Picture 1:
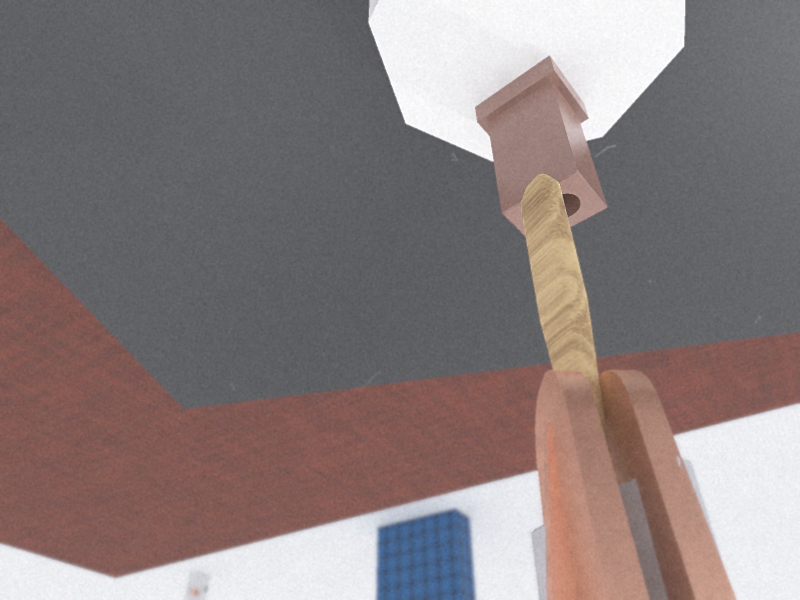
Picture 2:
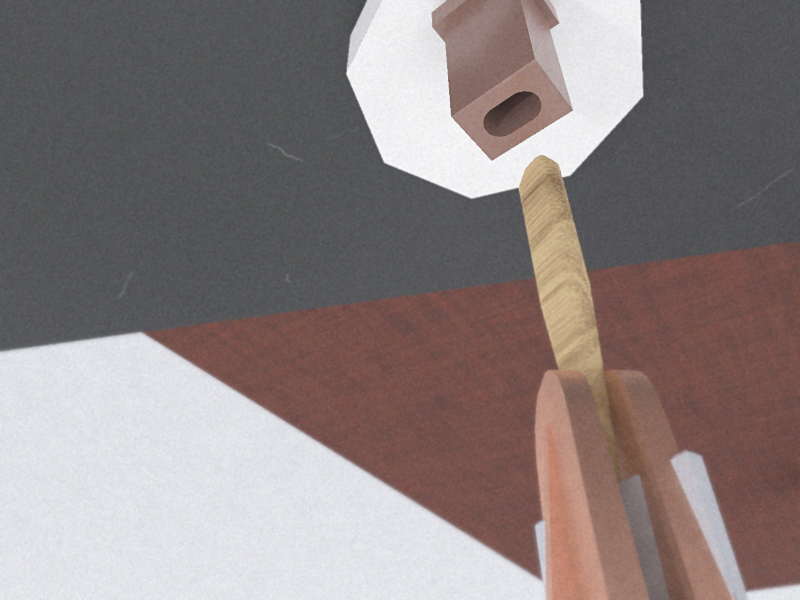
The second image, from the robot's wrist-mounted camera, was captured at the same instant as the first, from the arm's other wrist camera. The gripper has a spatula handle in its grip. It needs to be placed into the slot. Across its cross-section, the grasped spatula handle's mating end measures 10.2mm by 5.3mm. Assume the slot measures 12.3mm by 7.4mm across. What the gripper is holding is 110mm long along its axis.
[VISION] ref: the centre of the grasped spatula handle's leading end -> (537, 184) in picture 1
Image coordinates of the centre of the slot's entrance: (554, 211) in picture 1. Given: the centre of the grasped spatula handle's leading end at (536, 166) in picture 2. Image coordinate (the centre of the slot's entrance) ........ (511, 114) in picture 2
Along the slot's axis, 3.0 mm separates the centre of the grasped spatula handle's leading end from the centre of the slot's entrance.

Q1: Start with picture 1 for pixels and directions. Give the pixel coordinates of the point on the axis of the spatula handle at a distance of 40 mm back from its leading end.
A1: (567, 330)
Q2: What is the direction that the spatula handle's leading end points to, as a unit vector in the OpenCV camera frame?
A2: [0.01, -0.76, 0.65]
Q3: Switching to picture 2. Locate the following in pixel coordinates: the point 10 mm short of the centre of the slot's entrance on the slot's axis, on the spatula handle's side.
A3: (517, 145)
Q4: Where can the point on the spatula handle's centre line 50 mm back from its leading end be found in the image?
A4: (580, 368)
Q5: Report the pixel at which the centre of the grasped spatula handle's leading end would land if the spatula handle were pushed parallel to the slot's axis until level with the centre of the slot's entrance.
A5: (534, 157)
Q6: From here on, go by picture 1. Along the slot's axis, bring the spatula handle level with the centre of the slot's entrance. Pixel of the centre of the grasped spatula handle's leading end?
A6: (535, 175)
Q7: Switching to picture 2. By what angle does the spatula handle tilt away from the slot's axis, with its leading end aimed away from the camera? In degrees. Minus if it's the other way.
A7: -1
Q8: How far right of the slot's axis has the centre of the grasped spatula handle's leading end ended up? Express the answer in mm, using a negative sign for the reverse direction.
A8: 3
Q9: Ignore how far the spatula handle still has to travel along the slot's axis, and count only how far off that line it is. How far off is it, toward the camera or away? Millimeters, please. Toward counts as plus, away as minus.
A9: -12 mm
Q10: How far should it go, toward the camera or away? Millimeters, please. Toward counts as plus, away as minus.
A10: +12 mm
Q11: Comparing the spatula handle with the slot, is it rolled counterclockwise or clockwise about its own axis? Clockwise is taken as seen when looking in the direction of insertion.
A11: counterclockwise
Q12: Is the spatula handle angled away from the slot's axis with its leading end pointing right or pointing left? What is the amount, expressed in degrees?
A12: left, 1 degree
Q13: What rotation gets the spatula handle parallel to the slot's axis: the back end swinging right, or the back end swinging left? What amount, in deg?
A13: left, 1 degree
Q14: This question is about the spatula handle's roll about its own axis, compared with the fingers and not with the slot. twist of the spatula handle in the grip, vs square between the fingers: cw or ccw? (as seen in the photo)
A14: cw
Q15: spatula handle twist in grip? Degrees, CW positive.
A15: +29°
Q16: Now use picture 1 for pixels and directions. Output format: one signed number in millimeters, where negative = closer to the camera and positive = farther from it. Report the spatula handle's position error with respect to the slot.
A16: -12
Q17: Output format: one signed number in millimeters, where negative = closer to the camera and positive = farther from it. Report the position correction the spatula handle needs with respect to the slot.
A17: 12
